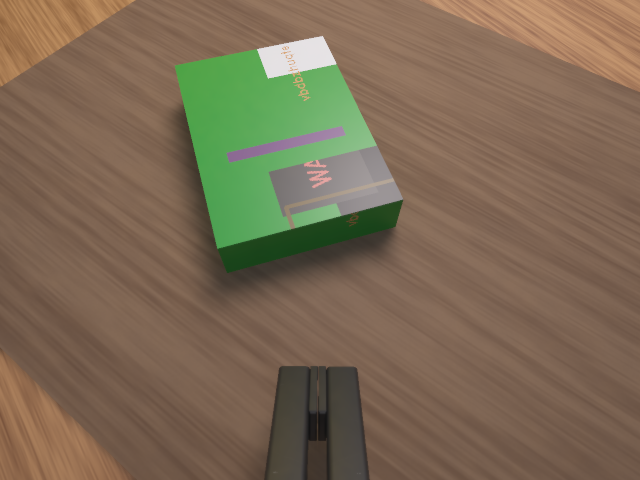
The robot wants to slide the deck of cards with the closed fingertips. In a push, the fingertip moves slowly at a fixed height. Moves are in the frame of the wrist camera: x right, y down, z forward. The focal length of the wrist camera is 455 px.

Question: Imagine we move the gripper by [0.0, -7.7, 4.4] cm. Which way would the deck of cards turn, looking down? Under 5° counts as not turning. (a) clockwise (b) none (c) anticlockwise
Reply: c
